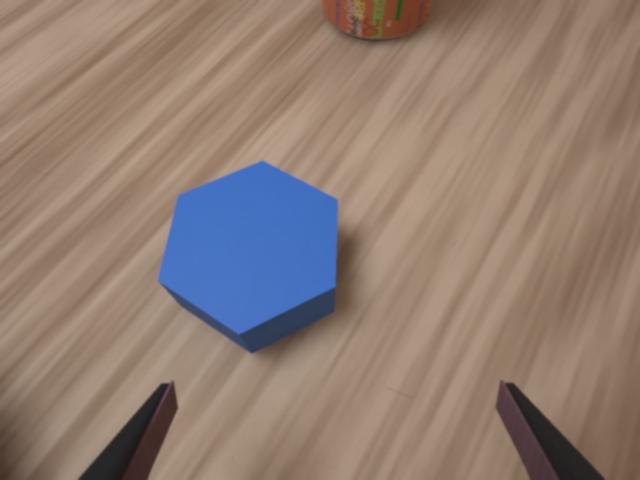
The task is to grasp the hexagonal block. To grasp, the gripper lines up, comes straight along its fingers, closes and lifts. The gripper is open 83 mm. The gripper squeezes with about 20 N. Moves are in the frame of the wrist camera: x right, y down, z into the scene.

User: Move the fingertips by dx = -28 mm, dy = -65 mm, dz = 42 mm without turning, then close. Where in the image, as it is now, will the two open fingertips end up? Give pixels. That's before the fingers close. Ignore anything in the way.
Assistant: (135, 170) and (368, 168)

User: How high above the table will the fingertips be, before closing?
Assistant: 46 mm

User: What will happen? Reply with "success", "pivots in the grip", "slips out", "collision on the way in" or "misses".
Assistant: misses

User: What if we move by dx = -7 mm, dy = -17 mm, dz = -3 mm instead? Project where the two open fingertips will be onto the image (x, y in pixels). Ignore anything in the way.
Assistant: (146, 329) and (475, 328)
